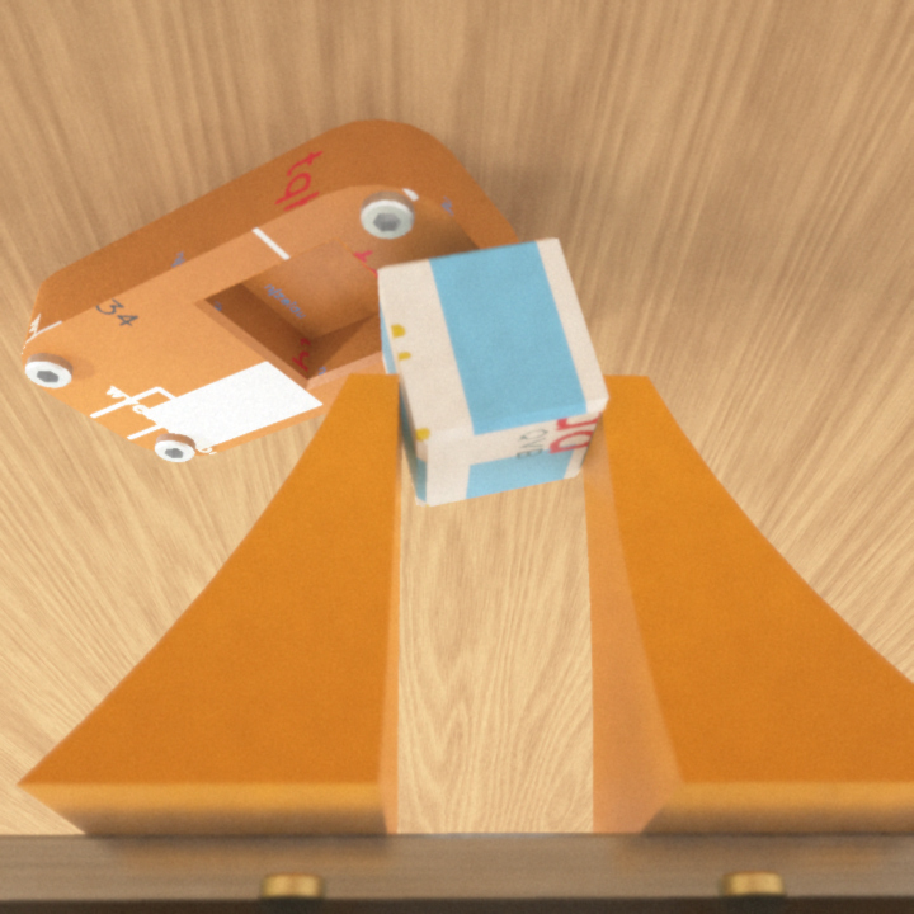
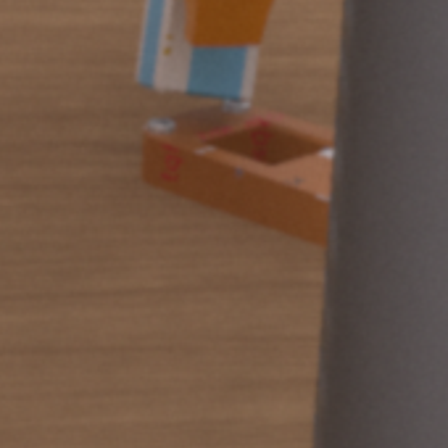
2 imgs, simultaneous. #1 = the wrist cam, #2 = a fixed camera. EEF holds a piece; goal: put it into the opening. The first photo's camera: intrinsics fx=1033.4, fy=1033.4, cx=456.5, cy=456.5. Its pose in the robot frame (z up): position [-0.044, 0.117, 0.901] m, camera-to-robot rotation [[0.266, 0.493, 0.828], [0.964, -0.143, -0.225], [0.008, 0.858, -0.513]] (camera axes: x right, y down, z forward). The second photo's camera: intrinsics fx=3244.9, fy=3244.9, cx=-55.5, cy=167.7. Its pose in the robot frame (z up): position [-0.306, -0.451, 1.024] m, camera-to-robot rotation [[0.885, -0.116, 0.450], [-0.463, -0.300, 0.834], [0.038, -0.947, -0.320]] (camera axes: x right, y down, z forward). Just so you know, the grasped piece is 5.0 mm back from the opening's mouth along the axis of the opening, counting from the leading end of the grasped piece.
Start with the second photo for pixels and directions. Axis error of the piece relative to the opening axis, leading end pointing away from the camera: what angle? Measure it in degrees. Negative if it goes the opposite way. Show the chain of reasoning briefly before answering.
If it were straight, the piece would be seen about 73° from end-on
It's seen about 88° from end-on
Its tail end leans 88 - 73 = 15° farther from the camera, so its leading end points closer to the camera
=> -15
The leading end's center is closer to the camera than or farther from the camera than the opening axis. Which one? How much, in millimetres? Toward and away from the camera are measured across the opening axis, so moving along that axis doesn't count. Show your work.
The second photo: leading end at (192, 93), opening at (265, 142)
The first photo: leading end at (462, 296), opening at (319, 321)
Let g be the gap along the axis, d the offset away from the second photo's camera, and s the offset to the right in the second photo
s ≈ -15.8 mm
In the second photo it looks 8.9 mm out along the axis: 0.95 g + 0.31 d = 8.9
In the first photo it looks 16.0 mm across the axis (right is positive): 0.99 d - 0.15 s = 16.0
Solving: g = 4.9 mm, d = 13.8 mm
=> Farther, 13.8 mm
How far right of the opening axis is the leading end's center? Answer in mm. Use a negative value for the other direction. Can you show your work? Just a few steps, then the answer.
Leading end at (192, 93), opening at (265, 142)
Gap along the axis ≈ 5.0 mm
Pushed straight in, it lands at (190, 116)
Its miss has a component of 76.9 px left
Scale that way ≈ 4.86 px/mm
Offset = 76.9 / 4.86 = 15.8 mm
=> -15.8
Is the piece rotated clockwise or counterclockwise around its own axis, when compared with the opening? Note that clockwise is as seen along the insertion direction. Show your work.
Across its leading end, its midline runs from (151, 88) to (232, 98)
Matched to the opening, that would run from (164, 91) to (219, 96)
So it's rolled about 33° clockwise
=> Clockwise
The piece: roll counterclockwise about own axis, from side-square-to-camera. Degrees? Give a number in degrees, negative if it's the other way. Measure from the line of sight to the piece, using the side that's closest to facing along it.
17
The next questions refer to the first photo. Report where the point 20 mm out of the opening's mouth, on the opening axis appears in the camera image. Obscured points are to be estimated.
(309, 457)
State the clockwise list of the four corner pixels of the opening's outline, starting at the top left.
(202, 305), (335, 244), (431, 337), (306, 385)
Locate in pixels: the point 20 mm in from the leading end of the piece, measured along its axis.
(505, 452)
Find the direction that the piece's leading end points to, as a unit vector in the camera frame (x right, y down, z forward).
[-0.23, -0.90, 0.37]
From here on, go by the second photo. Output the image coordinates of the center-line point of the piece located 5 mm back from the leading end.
(195, 70)
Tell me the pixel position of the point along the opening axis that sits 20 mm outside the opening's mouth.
(272, 48)
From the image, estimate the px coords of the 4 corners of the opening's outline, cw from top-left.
(195, 139), (261, 120), (336, 145), (271, 164)
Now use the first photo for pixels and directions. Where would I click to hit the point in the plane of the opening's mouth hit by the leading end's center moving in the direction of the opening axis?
(462, 263)
